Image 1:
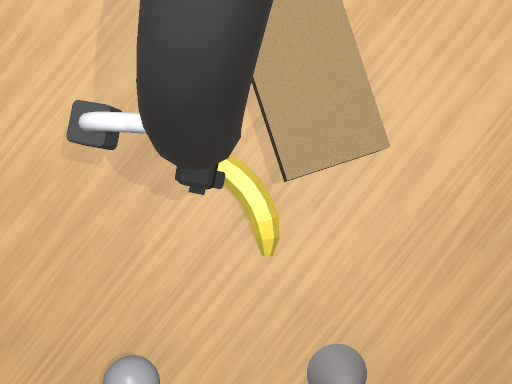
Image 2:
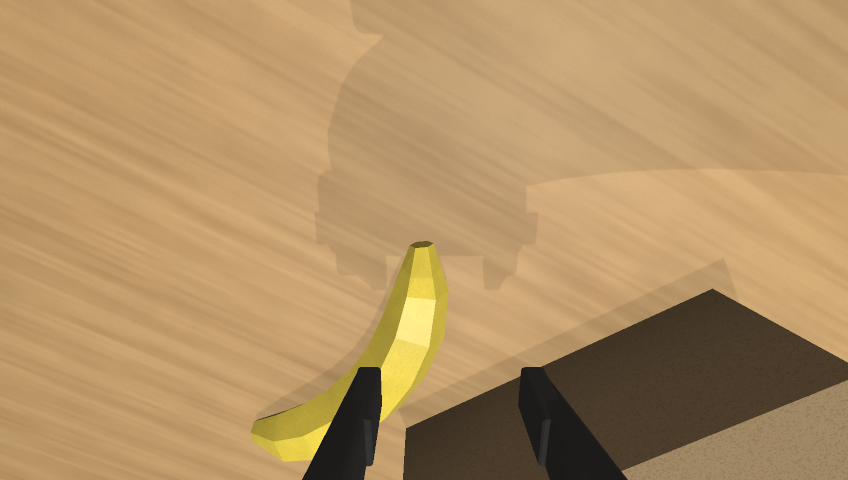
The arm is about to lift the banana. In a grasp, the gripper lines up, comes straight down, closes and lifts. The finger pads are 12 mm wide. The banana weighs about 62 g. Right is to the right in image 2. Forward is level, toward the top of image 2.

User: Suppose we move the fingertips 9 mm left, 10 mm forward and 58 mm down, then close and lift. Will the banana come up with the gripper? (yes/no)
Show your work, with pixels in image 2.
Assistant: Open fingertips: (374, 286) and (469, 286)
Their height above the table: 3 mm
Way in: clear.
The fingers overlap it by 20 mm from their tips.
Width at the pads: 27 mm
Once gripped, the pads press on it about 10° from head-on.
Weight: about 62 g
Center of mass: (365, 379), 51 mm horizontally from the middle of where it's gripped
The pads can hold that.
Answer: yes
